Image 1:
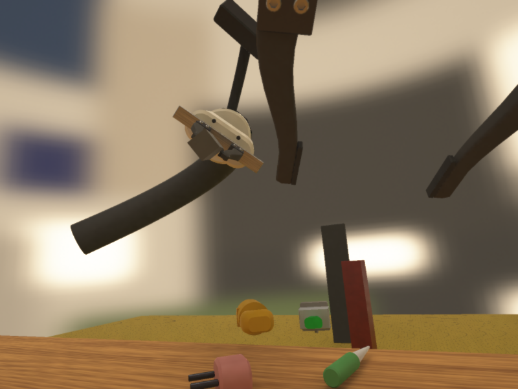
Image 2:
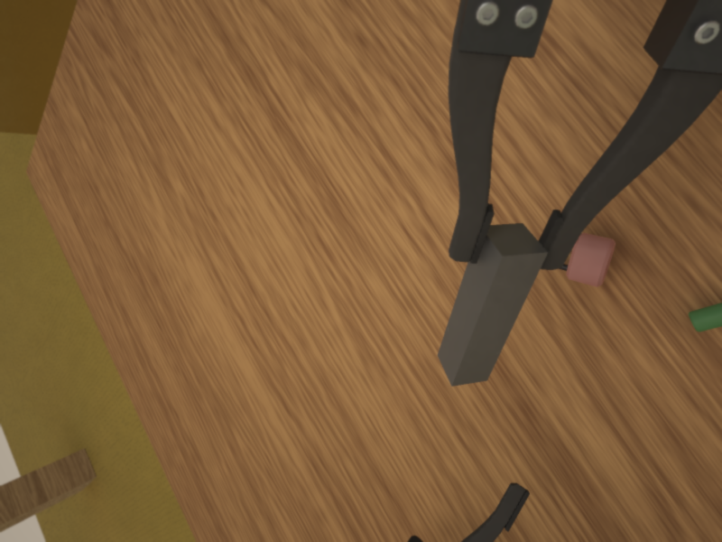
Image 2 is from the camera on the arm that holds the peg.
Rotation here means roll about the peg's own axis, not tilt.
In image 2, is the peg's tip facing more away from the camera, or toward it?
Away
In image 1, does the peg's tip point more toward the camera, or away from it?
Toward
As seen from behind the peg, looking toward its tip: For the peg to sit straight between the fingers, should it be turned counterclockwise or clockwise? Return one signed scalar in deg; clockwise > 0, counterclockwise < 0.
+18
